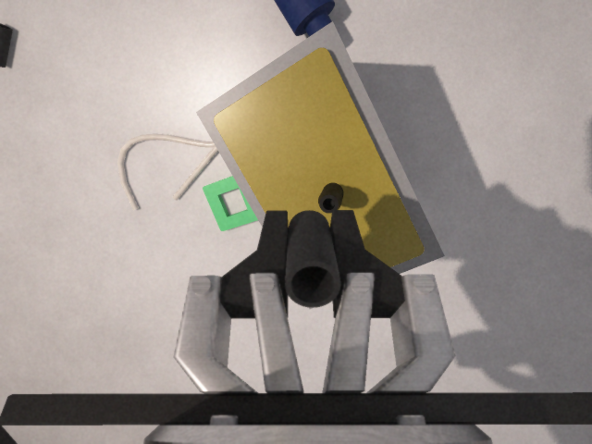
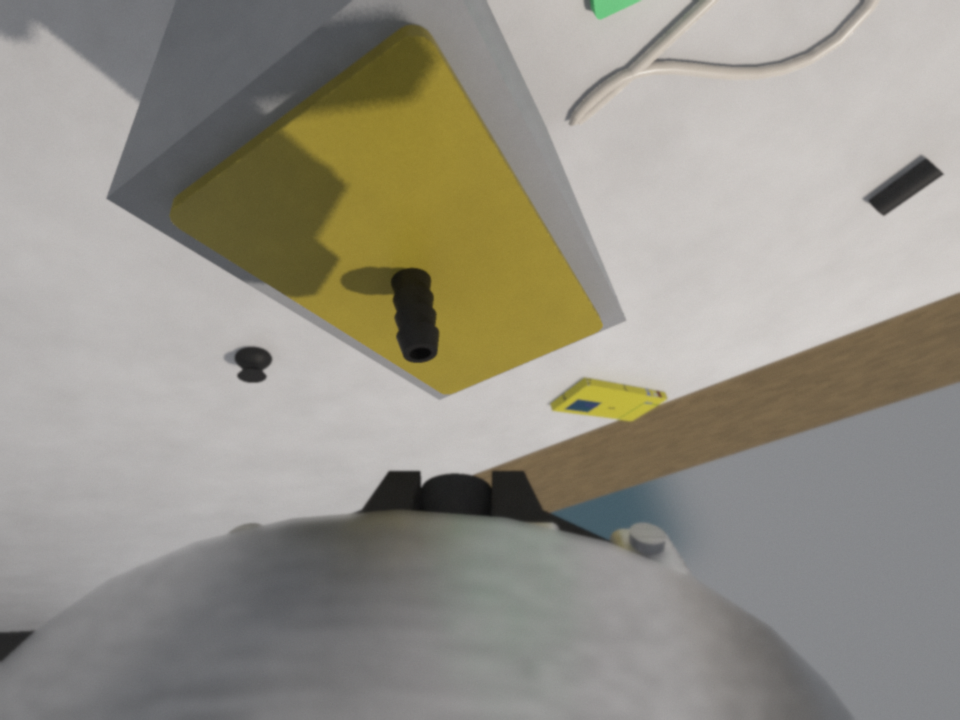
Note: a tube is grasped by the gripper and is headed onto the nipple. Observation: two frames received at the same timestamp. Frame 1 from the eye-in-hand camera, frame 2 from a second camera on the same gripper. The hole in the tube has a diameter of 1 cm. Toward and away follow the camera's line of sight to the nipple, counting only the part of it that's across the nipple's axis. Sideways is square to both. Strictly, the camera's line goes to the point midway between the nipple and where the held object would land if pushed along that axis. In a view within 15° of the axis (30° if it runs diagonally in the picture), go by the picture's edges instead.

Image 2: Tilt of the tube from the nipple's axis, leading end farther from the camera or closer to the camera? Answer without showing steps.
farther
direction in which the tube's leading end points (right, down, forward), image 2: [0.00, -0.78, 0.62]
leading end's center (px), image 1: (308, 228)
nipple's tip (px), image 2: (420, 353)
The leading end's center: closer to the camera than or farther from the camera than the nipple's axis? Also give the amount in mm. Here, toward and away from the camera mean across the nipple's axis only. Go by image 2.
0.6 mm closer
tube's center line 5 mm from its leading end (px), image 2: (455, 514)
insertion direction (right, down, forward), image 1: [0.18, -0.29, 0.94]
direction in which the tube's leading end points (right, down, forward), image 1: [0.01, -0.40, 0.92]
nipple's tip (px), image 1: (328, 204)
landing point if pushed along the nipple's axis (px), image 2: (436, 350)
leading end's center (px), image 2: (456, 487)
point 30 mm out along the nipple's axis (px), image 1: (320, 227)
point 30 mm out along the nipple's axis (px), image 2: (437, 490)
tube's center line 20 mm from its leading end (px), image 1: (311, 261)
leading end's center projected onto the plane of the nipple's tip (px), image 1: (320, 205)
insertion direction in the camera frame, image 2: [-0.17, -0.84, 0.52]
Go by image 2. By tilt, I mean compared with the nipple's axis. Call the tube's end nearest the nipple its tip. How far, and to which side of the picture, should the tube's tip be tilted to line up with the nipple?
10° to the left
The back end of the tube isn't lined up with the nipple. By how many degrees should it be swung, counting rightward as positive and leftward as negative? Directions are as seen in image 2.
+10°
